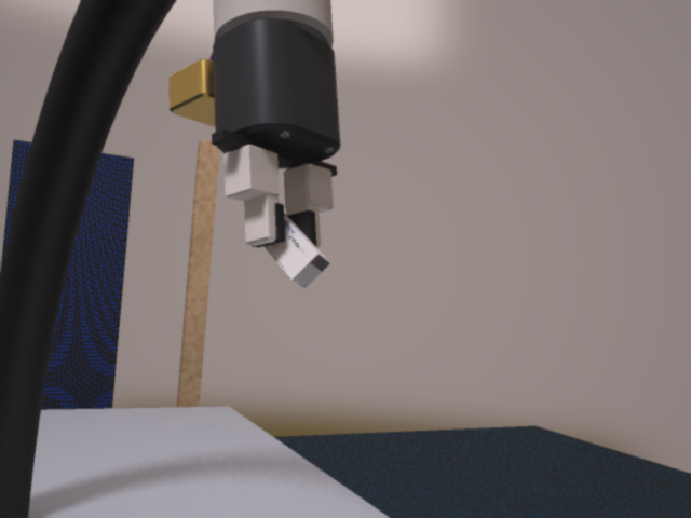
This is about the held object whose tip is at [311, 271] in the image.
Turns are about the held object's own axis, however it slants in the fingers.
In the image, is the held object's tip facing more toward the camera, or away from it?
toward
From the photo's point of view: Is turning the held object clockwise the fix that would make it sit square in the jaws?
no
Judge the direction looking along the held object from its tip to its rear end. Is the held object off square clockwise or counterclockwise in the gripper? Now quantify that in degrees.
clockwise, 20°
